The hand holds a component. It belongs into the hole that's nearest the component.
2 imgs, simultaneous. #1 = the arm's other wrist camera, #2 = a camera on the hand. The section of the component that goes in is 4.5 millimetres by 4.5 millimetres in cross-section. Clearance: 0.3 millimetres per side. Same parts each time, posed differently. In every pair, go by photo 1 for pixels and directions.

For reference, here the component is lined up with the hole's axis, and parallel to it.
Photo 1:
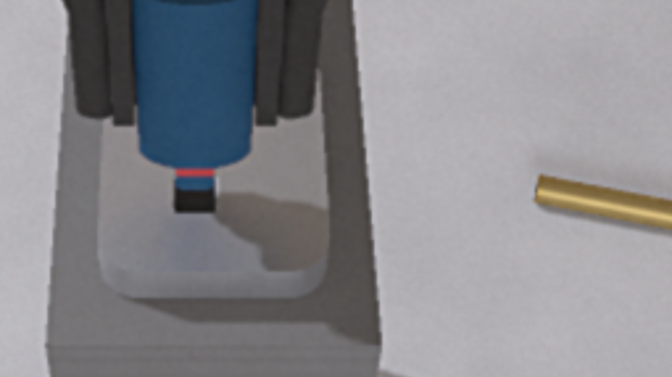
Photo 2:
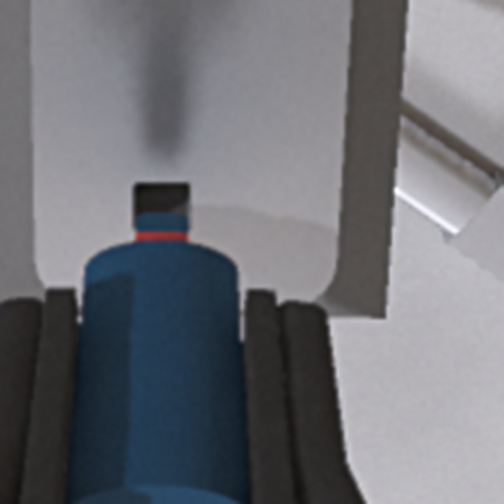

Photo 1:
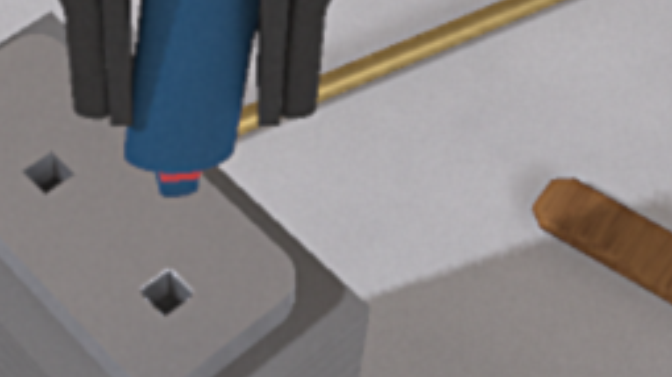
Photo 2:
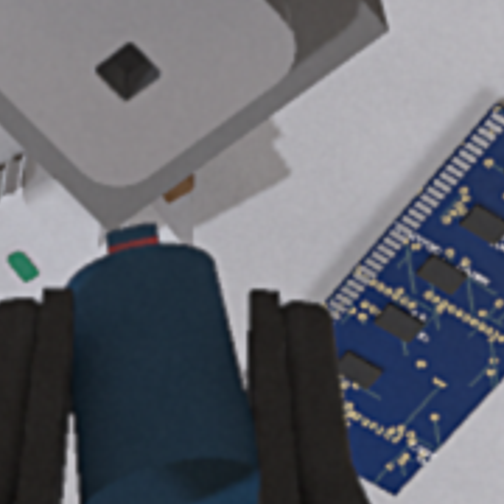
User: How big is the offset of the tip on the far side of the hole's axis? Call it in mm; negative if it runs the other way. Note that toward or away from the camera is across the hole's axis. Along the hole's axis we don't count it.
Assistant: -1.9
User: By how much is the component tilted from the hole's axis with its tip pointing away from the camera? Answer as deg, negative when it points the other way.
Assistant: -5
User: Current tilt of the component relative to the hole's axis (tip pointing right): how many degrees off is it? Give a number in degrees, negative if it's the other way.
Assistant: -6
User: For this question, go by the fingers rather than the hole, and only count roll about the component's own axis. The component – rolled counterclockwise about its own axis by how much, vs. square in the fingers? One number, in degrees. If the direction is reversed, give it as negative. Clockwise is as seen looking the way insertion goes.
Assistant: +11
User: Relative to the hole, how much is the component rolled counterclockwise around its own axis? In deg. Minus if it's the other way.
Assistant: -30

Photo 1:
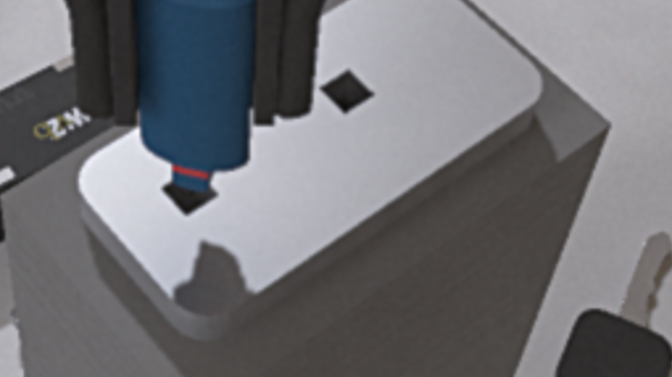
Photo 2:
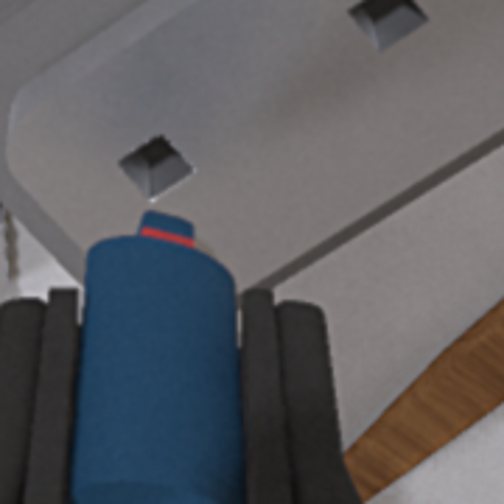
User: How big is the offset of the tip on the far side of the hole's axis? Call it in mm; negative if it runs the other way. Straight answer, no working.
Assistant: -2.2
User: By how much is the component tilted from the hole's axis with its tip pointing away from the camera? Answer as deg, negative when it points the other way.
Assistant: -1
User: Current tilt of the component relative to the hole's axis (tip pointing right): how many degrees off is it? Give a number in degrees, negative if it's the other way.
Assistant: +1
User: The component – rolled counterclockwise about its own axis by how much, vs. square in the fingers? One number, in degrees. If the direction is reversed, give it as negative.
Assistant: -16
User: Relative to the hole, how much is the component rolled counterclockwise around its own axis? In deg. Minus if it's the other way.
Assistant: +36

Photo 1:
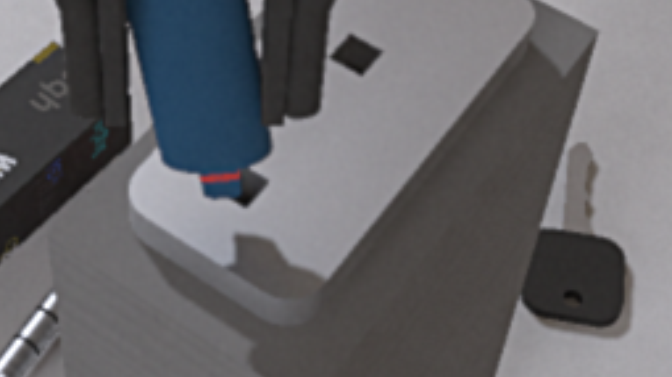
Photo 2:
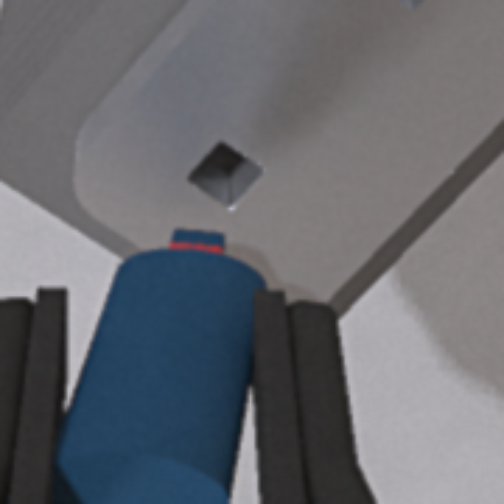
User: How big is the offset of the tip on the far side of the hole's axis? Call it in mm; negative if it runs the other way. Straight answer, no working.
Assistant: -4.2
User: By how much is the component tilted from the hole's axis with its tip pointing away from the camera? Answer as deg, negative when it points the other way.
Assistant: -6
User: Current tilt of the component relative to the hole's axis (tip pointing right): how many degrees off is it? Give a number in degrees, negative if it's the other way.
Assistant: +9
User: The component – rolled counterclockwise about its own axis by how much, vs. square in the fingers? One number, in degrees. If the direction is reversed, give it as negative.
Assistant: 0

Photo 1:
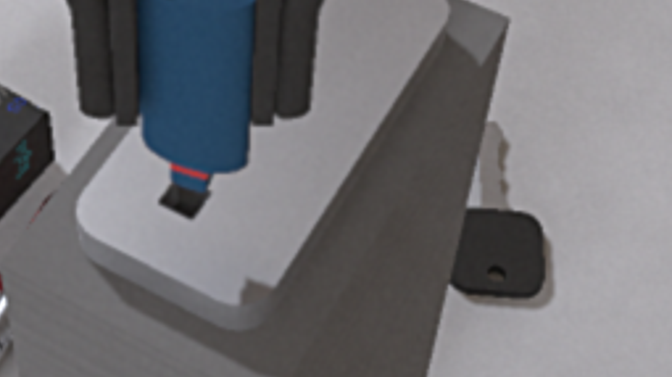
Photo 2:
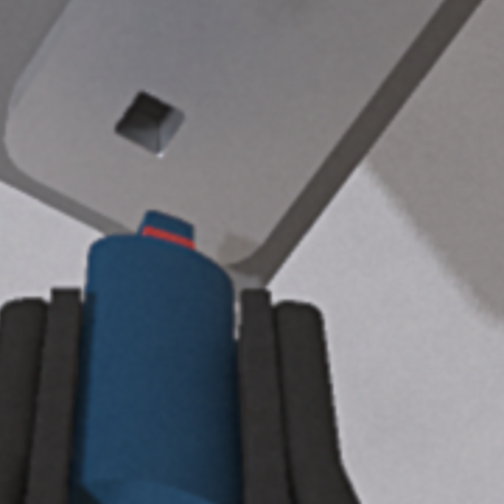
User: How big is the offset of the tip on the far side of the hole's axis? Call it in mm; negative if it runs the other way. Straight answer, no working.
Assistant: -4.4
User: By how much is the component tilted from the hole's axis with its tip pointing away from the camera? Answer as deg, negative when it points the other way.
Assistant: 0
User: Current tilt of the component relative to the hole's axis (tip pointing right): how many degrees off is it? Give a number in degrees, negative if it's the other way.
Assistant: 0
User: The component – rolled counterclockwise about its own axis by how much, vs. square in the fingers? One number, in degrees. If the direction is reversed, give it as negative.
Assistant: -21
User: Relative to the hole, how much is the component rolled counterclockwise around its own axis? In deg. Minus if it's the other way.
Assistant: +10
